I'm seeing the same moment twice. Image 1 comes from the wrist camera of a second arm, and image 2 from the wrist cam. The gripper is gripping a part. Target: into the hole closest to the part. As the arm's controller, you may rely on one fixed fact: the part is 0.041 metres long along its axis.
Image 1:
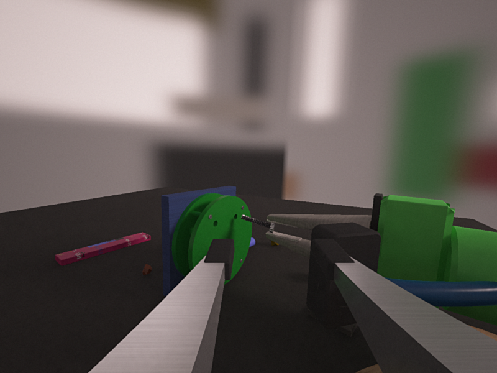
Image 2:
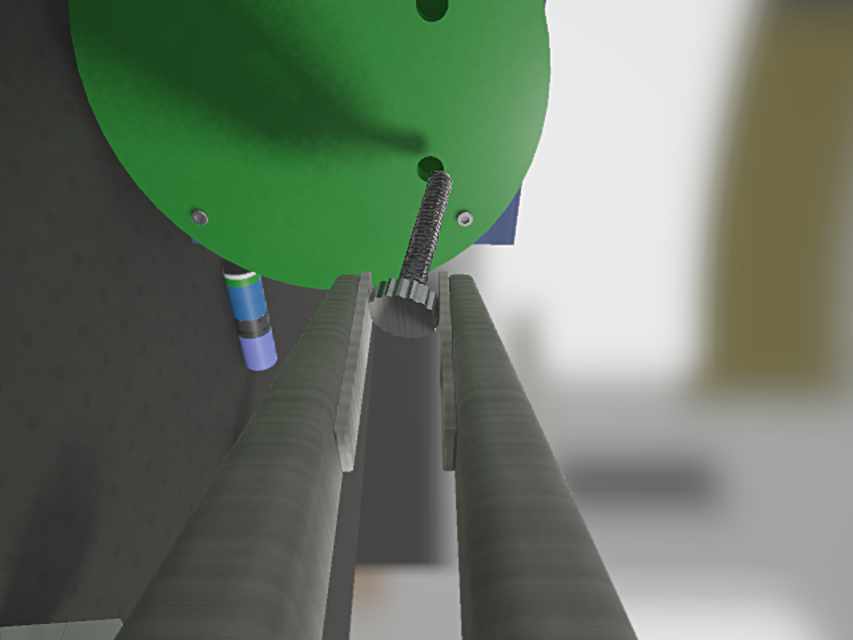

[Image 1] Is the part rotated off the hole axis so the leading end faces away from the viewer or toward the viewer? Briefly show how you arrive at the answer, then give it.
If it were straight, the part would be seen about 56° from end-on
It's seen about 75° from end-on
Its rear end leans 75 - 56 = 19° away from the viewer, so its leading end points toward the viewer
So: toward
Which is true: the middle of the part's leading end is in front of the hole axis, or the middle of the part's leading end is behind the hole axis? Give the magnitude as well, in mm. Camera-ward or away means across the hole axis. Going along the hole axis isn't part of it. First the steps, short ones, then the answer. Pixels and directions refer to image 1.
Image 1: leading end at (241, 216), hole at (235, 216)
Image 2: leading end at (440, 179), hole at (430, 169)
Let g be the gap along the axis, d the offset away from image 1's camera, and s the offset downward in image 1
s ≈ -1.6 mm
In image 1 it looks 7.4 mm out along the axis: 0.81 g + 0.58 d = 7.4
In image 2 it looks 2.4 mm out along the axis: 0.39 g + 0.87 d - 0.32 s = 2.4
Solving: g = 11.2 mm, d = -2.8 mm
So: in front, 2.8 mm
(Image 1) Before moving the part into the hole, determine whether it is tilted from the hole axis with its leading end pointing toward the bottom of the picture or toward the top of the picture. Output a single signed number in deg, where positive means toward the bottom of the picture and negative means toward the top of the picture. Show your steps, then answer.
Leading end at (241, 216)
30 mm back along its center line: (265, 224)
If it were straight, that would be at (263, 221)
The difference has a component of 2.5 px toward the bottom of the picture
At about 0.87 px/mm, that's 2.5 / 0.87 = 2.9 mm
Its rear end leans asin(2.9 / 30) = 6° that way, so its leading end points toward the top of the picture
So: -6
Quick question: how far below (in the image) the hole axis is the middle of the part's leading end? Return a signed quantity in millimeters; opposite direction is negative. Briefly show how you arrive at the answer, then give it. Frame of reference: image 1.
Leading end at (241, 216), hole at (235, 216)
Gap along the axis ≈ 11.1 mm
Pushed straight in, it lands at (234, 215)
Its miss has a component of 1.3 px toward the top of the picture
Scale that way ≈ 0.81 px/mm
Offset = 1.3 / 0.81 = 1.6 mm
So: -1.6
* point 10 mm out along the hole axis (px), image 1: (242, 218)
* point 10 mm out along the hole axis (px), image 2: (430, 185)
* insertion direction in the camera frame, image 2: [0.00, -0.63, 0.78]
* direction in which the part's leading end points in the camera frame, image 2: [0.20, -0.81, 0.55]
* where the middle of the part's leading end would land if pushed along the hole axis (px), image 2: (439, 161)
